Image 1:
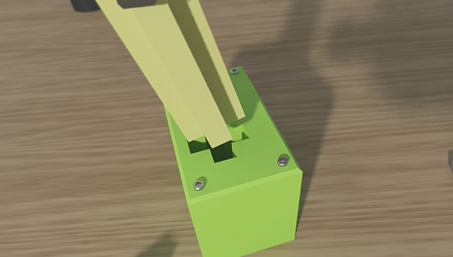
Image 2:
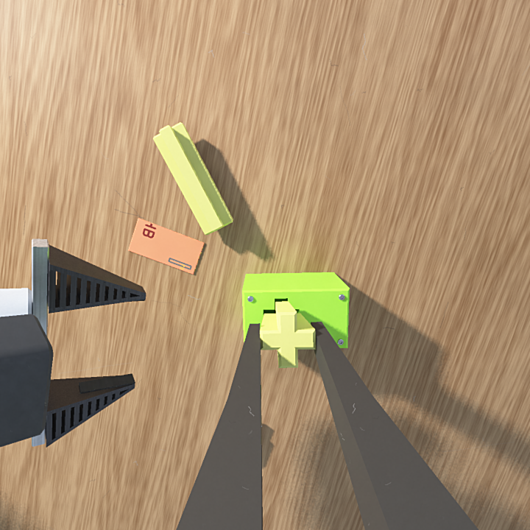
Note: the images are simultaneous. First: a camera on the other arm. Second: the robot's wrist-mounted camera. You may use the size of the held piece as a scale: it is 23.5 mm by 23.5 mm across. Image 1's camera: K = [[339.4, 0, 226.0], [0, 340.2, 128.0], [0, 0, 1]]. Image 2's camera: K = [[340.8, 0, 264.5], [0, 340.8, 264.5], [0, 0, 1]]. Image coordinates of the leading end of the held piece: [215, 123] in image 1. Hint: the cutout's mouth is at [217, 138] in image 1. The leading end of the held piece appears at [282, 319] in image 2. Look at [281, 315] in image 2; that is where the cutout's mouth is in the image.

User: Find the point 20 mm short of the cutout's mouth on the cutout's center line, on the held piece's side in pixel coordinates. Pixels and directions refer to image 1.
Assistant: [212, 100]
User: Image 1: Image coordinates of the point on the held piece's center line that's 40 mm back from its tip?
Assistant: [172, 41]
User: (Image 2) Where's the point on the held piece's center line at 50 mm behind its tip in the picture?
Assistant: [285, 330]
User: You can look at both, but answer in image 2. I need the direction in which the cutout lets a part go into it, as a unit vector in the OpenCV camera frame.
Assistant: [-0.01, -0.19, 0.98]
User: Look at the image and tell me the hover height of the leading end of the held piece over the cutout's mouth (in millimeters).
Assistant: 8 mm
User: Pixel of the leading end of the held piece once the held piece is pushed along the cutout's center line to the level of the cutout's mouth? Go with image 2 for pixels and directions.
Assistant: [281, 315]
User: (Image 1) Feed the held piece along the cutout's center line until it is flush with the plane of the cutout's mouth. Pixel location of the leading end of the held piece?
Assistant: [217, 137]
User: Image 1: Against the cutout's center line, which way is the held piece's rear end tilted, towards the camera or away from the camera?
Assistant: Towards
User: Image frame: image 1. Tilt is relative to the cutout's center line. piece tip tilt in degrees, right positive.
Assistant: 13
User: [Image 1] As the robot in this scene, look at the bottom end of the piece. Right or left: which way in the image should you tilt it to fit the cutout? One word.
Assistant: left
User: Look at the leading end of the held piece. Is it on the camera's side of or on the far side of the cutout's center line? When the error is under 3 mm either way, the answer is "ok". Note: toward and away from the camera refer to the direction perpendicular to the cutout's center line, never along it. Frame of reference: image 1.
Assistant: ok
